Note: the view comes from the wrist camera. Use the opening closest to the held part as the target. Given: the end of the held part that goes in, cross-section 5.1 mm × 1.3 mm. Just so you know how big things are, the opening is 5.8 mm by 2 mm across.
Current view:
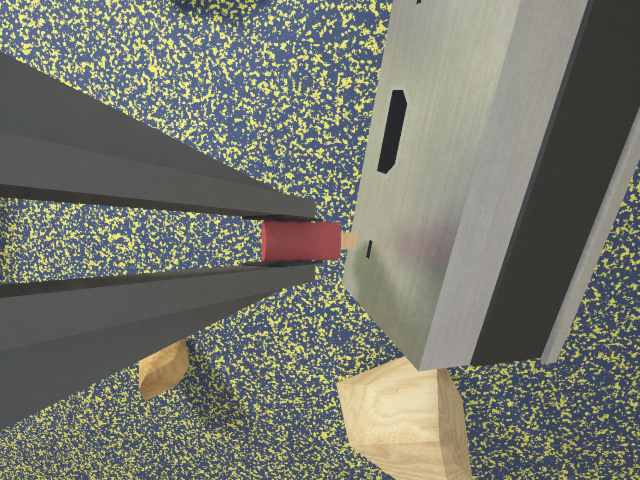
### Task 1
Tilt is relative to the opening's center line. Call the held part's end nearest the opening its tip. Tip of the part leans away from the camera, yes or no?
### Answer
Yes

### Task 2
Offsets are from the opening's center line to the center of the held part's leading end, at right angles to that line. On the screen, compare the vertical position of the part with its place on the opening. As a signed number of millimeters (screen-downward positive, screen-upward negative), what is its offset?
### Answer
-2 mm

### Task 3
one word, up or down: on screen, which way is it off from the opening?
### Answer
up

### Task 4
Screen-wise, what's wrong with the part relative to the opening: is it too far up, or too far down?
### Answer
It's too far up on the screen.

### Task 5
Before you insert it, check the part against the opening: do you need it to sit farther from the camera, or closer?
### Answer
Closer

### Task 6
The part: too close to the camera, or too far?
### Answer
Too far

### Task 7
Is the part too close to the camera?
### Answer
No.
